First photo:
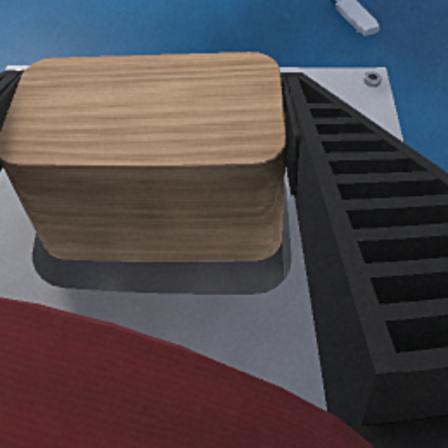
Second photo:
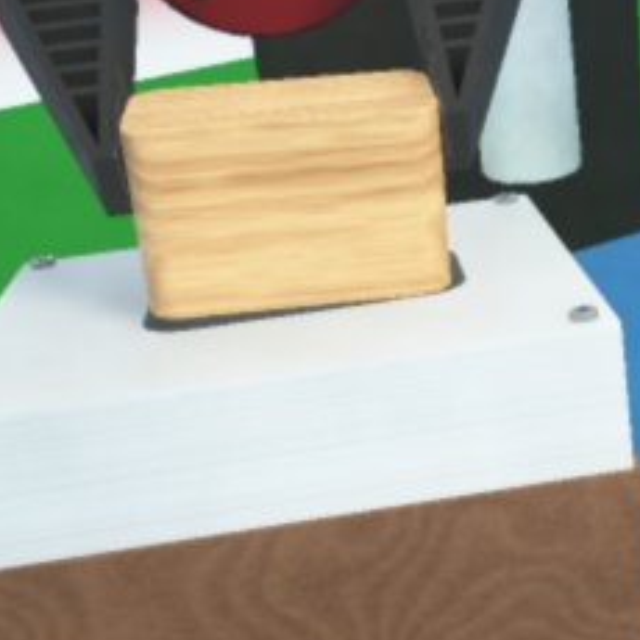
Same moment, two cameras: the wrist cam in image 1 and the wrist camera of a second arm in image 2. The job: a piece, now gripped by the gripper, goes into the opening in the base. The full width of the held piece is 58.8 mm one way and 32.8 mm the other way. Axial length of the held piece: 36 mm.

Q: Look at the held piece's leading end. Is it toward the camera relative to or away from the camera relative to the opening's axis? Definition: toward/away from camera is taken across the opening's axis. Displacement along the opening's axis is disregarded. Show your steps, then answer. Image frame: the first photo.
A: The first photo: leading end at [162, 206], opening at [161, 222]
The second photo: leading end at [301, 277], opening at [305, 287]
Let g be the gap along the axis, d the offset away from the first photo's camera, and s the offset to the right in the first photo
s ≈ 1.1 mm
In the first photo it looks 3.9 mm out along the axis: 0.47 g + 0.88 d - 0.01 s = 3.9
In the second photo it looks 2.2 mm out along the axis: 0.97 g - 0.25 d - 0.05 s = 2.2
Solving: g = 3.1 mm, d = 2.8 mm
So: Away
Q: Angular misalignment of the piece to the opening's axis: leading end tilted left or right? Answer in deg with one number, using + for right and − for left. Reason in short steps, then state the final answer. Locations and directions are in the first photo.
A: Leading end at [162, 206]
30 mm back along its center line: [144, 125]
If it were straight, that would be at [149, 137]
The difference has a component of 3.1 px left
At about 4.7 px/mm, that's 3.1 / 4.7 = 0.7 mm
Its tail end leans asin(0.7 / 30) = 1° that way, so its leading end points right
So: 1
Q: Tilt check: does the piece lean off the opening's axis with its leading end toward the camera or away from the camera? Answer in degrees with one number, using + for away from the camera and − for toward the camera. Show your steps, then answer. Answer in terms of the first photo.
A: Leading end at [162, 206]
30 mm back along its center line: [144, 125]
If it were straight, that would be at [149, 137]
The difference has a component of 13.3 px away from the camera
At about 3.76 px/mm, that's 13.3 / 3.76 = 3.5 mm
Its tail end leans asin(3.5 / 30) = 7° that way, so its leading end points toward the camera
So: -7
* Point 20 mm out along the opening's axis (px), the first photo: [152, 182]
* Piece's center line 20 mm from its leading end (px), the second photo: [290, 182]
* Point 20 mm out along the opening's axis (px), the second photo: [289, 192]
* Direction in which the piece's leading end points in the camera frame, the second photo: [0.04, 0.89, 0.45]
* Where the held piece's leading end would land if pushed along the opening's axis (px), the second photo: [303, 291]
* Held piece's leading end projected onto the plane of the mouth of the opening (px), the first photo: [163, 212]
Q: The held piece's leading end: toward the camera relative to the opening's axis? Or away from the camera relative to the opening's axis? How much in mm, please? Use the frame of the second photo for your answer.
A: Toward, 3.0 mm
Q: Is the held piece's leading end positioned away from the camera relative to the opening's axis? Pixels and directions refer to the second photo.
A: No
